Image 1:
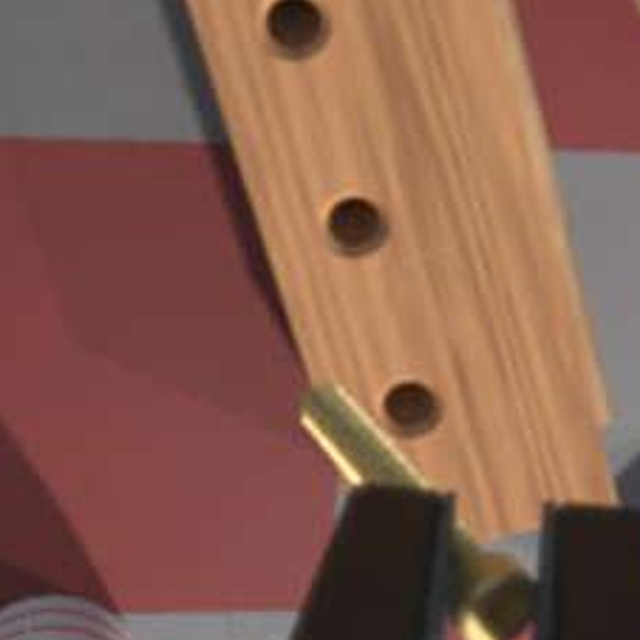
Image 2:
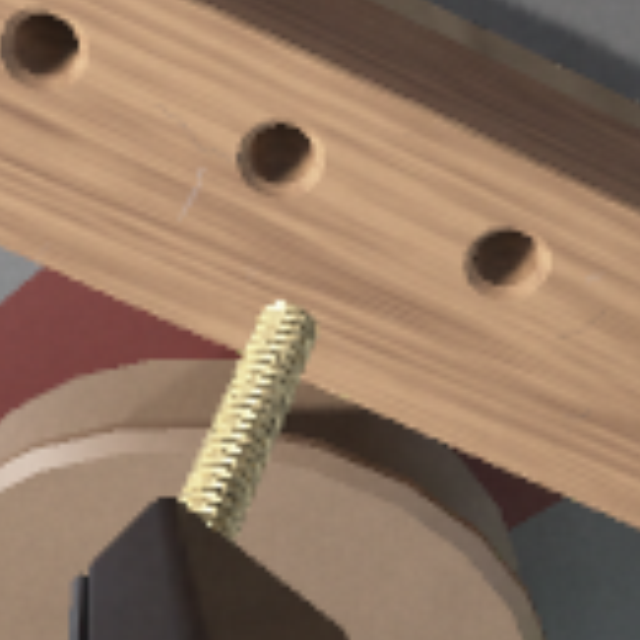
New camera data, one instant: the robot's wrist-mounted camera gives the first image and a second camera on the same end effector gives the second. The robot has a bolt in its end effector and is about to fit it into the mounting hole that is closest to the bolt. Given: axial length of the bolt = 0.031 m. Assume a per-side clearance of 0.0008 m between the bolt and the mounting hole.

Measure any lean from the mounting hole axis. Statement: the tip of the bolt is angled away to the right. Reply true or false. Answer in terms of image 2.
true

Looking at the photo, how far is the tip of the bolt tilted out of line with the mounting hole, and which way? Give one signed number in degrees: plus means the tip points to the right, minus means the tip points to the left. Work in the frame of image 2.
15°

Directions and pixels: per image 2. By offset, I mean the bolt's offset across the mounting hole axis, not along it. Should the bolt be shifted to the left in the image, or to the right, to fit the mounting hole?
It should be shifted to the left.

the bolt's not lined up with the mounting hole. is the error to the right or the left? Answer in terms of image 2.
to the right

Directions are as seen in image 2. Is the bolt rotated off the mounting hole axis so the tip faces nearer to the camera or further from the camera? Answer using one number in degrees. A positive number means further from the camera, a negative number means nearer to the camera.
-17

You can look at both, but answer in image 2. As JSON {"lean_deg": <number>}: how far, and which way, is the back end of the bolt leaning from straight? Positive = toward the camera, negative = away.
{"lean_deg": -17}

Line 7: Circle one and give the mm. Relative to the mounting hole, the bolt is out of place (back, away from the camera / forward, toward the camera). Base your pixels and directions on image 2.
Forward, toward the camera, 4 mm

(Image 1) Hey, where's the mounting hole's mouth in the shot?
(354,225)

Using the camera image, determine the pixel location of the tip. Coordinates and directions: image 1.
(320,402)

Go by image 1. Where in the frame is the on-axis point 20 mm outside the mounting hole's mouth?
(360,314)

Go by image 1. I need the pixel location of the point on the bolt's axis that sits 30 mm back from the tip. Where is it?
(497,607)

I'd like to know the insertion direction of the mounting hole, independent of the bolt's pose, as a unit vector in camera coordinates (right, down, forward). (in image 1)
[-0.04, -0.38, 0.92]

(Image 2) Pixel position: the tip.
(290,322)

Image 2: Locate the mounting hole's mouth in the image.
(280,158)

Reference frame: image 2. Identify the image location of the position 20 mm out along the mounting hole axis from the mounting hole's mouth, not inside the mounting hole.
(274,274)

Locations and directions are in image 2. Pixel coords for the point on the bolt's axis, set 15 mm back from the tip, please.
(214,502)

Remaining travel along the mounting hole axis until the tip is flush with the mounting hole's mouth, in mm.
33 mm

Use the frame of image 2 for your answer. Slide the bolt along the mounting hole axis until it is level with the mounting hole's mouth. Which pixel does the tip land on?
(297,116)

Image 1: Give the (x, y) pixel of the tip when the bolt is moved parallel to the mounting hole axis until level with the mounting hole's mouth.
(316,240)

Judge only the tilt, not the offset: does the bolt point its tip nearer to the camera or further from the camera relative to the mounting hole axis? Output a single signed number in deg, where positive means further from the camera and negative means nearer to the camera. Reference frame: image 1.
-2

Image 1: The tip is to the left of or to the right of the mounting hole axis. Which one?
left

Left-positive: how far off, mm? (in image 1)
4 mm
